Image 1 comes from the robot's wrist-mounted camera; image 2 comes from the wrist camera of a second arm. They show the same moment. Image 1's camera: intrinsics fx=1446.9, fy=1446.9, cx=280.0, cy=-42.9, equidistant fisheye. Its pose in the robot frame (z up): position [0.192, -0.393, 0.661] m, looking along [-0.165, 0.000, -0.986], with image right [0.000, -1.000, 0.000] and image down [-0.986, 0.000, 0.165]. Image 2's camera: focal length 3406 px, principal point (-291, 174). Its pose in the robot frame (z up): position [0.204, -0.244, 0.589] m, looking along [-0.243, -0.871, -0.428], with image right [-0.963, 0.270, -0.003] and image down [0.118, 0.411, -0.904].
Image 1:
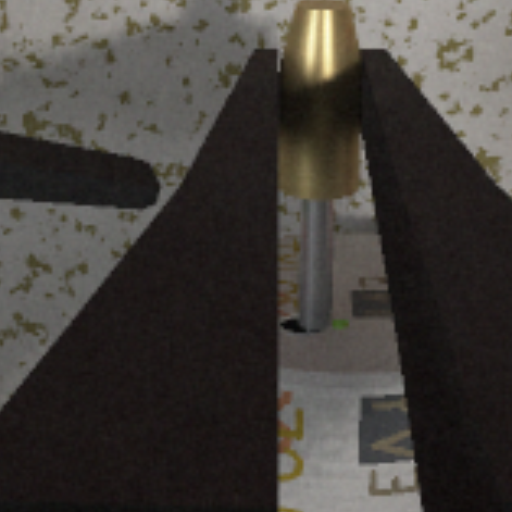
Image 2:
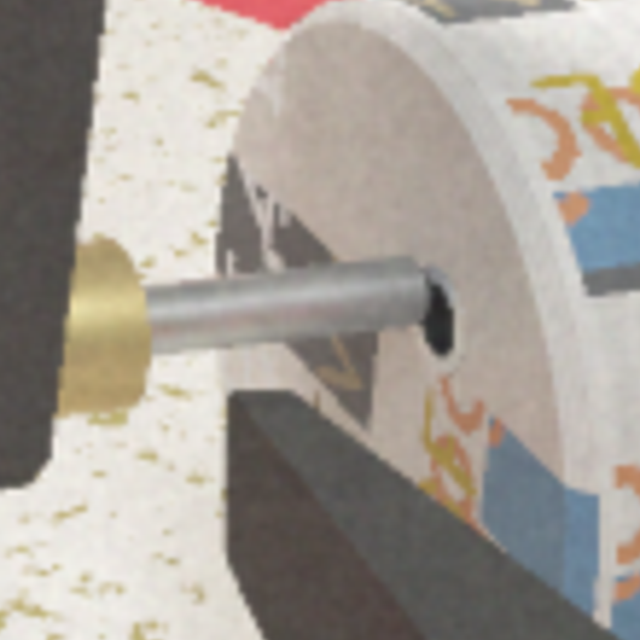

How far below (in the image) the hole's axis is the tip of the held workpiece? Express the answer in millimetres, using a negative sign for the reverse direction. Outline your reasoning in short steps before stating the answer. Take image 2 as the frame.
Tip at (420, 289), hole at (437, 319)
Gap along the axis ≈ 0.2 mm
Pushed straight in, it lands at (423, 289)
Its miss has a component of 32.0 px toward the top of the picture
Scale that way ≈ 17.95 px/mm
Offset = 32.0 / 17.95 = 1.8 mm
=> -1.8
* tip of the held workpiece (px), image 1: (314, 327)
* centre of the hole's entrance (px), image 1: (298, 325)
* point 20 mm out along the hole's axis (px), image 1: (299, 168)
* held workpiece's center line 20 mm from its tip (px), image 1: (318, 170)
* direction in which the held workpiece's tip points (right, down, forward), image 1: [-0.02, 0.98, 0.18]
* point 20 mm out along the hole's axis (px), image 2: (101, 366)
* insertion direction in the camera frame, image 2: [0.96, -0.12, 0.24]
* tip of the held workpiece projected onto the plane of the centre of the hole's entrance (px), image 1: (314, 328)
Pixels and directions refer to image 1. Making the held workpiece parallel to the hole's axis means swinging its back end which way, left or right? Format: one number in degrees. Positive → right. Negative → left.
-1
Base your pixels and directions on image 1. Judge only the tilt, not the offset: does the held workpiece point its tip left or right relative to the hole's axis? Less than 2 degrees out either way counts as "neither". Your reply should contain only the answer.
neither
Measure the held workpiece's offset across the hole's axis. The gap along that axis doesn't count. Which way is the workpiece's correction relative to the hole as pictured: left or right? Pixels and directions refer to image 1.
Left
